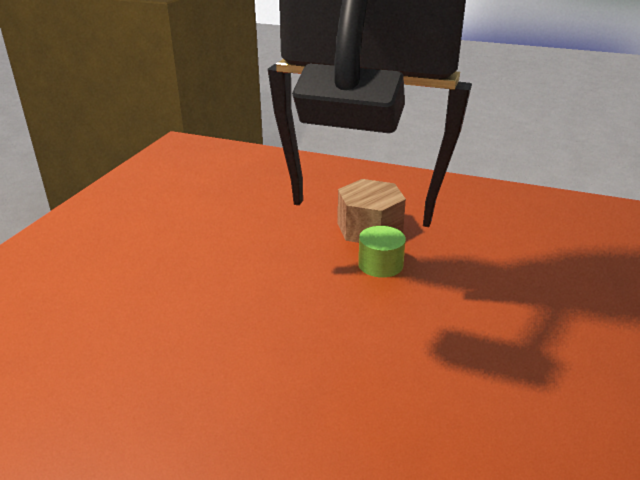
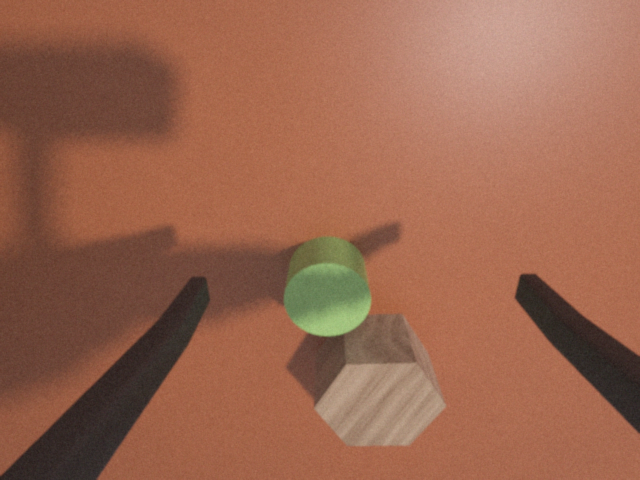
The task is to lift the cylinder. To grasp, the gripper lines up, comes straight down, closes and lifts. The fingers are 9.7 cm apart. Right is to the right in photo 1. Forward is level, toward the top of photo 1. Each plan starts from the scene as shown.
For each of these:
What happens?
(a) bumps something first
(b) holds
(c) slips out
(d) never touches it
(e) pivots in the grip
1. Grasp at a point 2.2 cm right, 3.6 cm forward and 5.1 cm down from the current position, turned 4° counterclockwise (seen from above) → b
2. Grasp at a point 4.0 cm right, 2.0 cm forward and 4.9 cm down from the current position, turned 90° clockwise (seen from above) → c
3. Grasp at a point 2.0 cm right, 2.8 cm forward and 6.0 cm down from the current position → b
